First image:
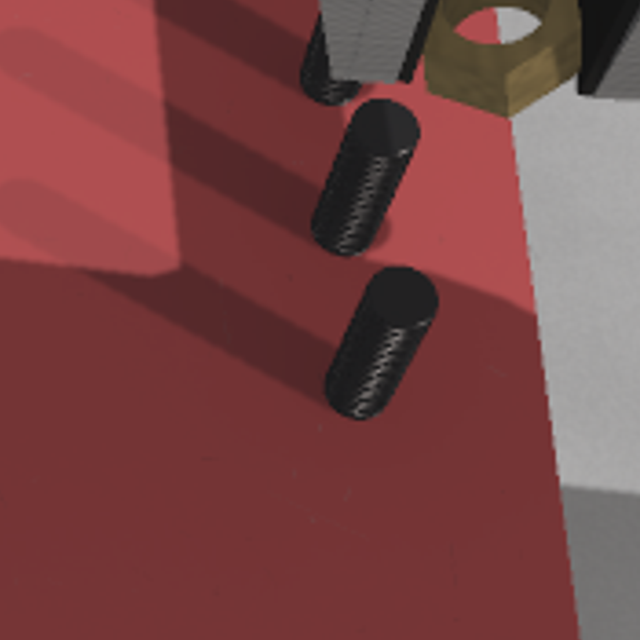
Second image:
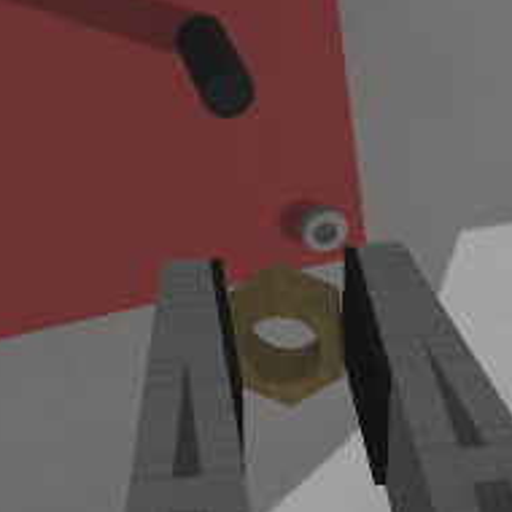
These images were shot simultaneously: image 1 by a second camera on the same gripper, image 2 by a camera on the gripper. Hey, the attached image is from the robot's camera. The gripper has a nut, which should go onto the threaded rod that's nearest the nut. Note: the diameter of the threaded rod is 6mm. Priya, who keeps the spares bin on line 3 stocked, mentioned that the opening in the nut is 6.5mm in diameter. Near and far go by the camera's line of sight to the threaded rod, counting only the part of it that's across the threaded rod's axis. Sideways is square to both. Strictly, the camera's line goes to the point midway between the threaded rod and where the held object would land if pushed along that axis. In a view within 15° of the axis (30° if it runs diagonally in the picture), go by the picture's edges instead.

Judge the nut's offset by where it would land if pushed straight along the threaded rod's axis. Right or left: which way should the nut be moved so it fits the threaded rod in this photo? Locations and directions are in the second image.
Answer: right
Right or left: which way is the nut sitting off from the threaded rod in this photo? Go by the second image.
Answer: left
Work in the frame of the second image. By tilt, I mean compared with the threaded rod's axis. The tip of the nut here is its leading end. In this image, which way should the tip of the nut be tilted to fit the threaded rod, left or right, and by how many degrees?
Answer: Left, 17 degrees
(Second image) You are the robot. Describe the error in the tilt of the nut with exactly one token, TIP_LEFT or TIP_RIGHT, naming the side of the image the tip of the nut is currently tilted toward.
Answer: TIP_RIGHT
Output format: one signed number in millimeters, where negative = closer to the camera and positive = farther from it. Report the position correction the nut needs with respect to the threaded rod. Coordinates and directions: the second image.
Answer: -2.4
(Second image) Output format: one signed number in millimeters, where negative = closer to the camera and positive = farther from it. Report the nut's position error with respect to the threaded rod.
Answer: 2.4
